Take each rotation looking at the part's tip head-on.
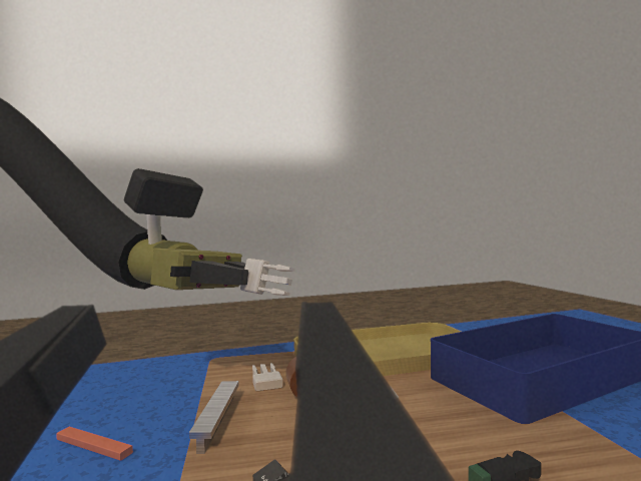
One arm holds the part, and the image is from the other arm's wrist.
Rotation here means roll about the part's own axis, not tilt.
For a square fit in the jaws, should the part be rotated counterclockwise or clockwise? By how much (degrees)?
Counterclockwise, 10.8°
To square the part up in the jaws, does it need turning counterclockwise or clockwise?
Counterclockwise
